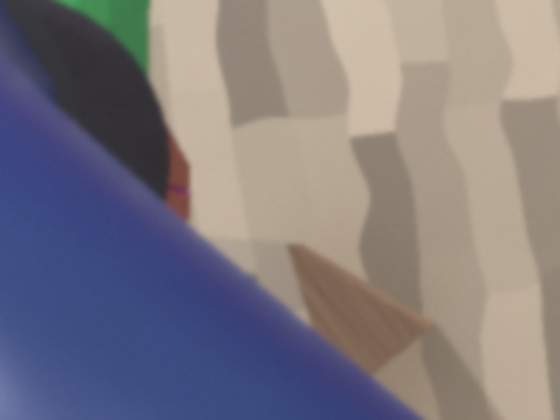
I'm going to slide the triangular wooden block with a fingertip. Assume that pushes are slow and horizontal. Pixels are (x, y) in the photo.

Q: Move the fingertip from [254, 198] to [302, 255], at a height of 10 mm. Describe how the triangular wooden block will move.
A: It slides along with almost no turn.
